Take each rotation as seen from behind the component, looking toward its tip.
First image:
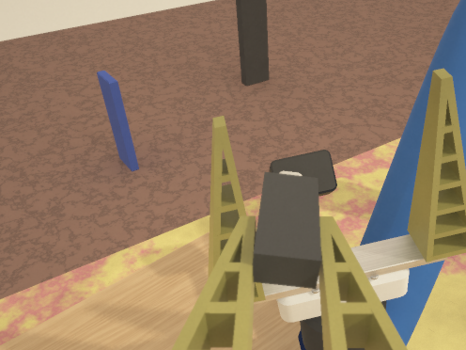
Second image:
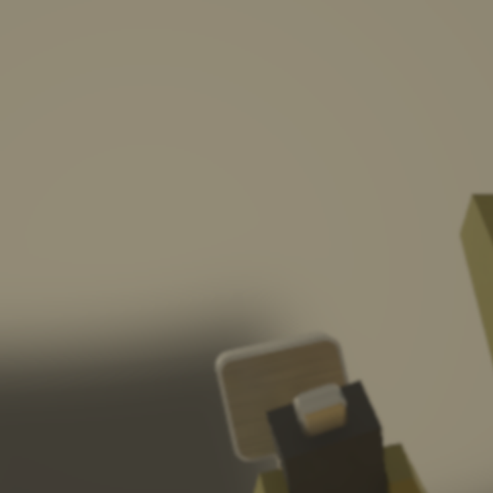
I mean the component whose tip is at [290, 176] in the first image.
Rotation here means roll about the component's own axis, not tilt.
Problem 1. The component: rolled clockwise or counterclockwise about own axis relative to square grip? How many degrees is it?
clockwise, 6 deg
